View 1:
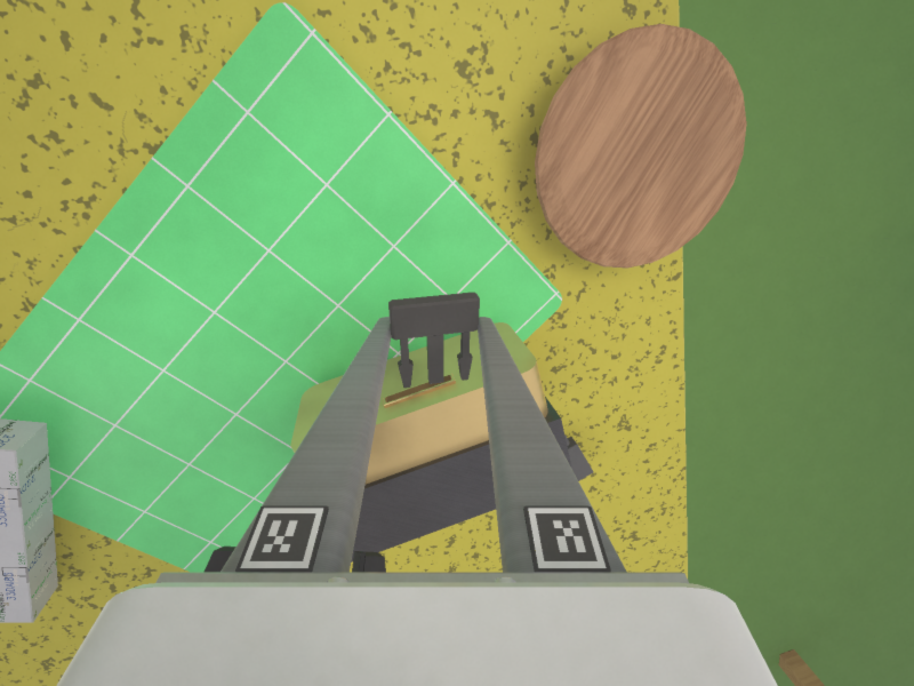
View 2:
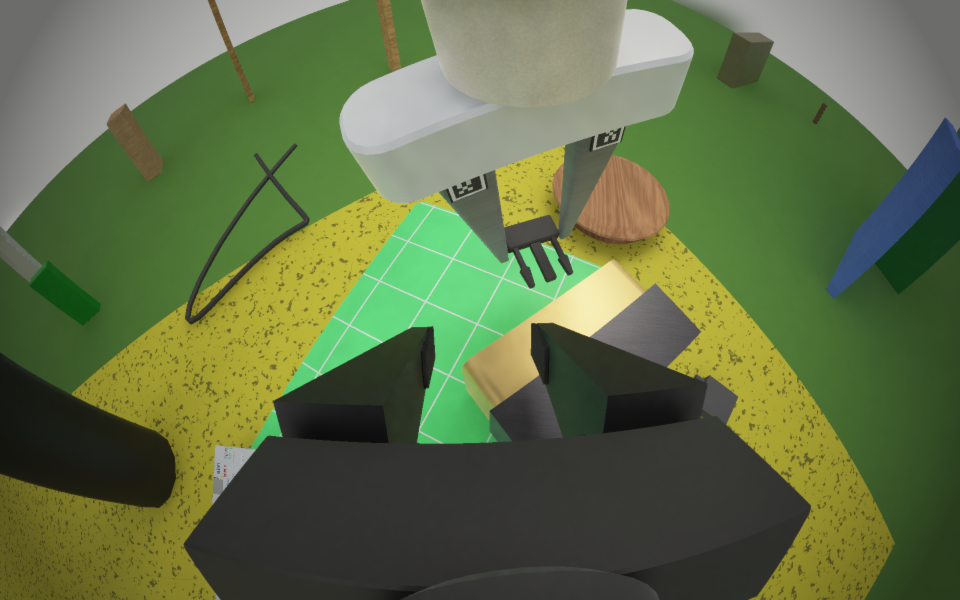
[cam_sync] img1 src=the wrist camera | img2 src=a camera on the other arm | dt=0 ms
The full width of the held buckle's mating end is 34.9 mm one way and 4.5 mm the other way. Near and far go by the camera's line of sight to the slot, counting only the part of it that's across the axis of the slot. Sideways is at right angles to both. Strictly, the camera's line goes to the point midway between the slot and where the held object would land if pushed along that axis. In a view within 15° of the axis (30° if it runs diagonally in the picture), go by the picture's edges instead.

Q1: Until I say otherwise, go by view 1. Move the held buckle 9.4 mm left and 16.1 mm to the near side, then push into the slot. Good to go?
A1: Not yet. That move goes the wrong way. Swing the held buckle's tail end 14° left and 11° to the far side, pivoting on its leading end. Shift the held buckle 9.4 mm left and 16.1 mm to the far side. Then slide it straight in.

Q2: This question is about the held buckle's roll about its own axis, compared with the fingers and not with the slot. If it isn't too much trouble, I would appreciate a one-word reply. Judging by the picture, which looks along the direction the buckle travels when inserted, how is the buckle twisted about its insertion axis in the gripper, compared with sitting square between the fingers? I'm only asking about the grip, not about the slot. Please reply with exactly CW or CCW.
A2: CCW

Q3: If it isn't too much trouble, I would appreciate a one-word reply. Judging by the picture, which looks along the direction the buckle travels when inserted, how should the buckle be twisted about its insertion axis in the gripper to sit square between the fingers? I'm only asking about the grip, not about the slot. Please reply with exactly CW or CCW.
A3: CW
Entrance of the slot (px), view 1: x=418, y=388
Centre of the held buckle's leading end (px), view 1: x=435, y=380
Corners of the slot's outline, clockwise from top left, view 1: x=385, y=397, x=450, y=374, x=452, y=379, x=385, y=403
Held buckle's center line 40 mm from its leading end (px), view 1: x=434, y=308
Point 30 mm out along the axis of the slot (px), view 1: x=399, y=339
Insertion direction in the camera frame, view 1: [0.28, 0.87, 0.42]
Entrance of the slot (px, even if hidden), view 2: x=547, y=311
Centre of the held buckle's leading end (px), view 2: x=551, y=280
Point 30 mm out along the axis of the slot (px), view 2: x=519, y=280
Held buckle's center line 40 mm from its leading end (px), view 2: x=527, y=229
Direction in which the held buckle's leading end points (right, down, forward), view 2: [0.35, 0.88, -0.31]
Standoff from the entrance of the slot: 10.3 mm
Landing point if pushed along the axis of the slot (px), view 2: x=562, y=291
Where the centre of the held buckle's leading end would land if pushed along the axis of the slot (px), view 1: x=441, y=398

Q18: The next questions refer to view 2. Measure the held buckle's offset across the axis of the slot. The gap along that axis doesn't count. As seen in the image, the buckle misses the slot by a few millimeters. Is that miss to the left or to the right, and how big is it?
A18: To the right, 15.9 mm

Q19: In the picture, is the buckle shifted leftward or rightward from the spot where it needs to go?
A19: It's shifted rightward.
